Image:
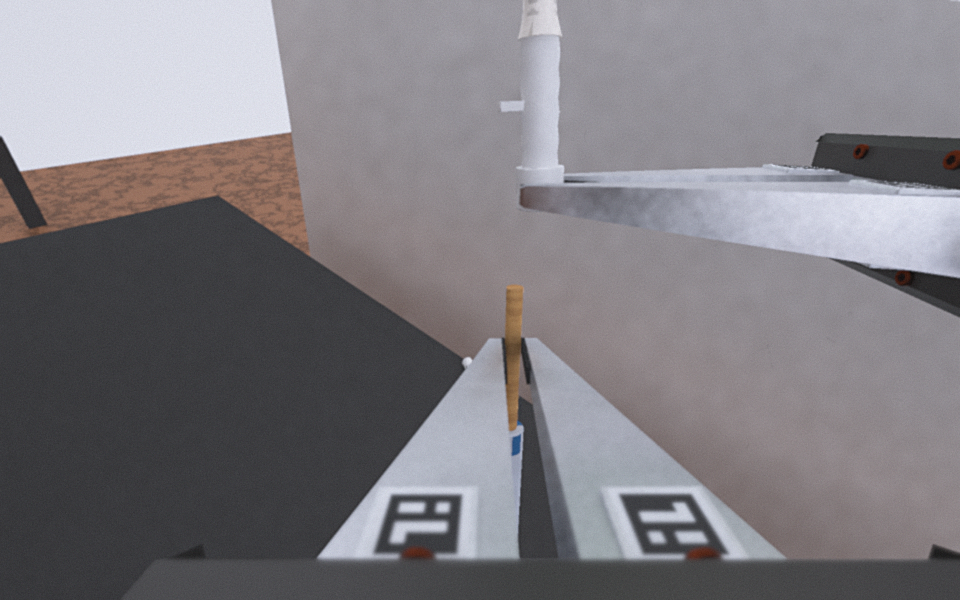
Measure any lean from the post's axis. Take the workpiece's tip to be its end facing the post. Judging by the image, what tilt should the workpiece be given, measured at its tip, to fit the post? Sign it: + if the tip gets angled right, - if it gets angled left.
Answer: -3°

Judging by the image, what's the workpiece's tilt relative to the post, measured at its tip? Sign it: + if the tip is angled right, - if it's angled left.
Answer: 3°

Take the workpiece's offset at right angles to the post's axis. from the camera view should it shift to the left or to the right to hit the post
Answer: to the left

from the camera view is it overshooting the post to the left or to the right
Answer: to the right

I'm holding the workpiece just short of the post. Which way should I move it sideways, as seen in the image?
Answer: Left.
